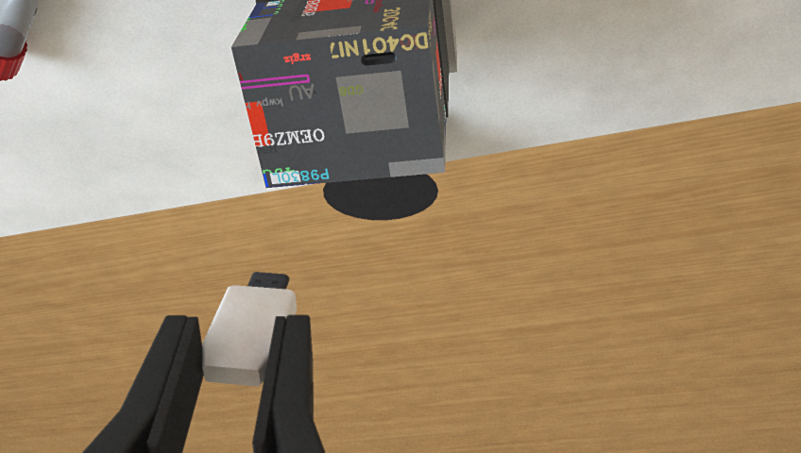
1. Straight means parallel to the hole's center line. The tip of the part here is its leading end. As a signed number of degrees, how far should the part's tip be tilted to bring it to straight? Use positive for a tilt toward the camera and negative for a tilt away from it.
-3°

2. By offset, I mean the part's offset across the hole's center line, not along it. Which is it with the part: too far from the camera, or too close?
Too far from the camera, 36.3 mm.

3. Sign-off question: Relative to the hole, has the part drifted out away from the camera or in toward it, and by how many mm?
Out away from the camera, 36.3 mm

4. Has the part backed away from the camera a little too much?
Yes

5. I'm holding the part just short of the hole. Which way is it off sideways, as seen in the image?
Left.

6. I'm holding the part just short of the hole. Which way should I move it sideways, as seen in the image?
Right.

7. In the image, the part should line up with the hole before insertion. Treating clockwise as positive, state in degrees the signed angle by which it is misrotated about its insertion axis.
+7°

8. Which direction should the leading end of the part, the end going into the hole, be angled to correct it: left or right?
left

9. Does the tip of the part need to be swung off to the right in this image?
No.

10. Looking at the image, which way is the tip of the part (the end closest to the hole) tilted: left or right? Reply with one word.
right
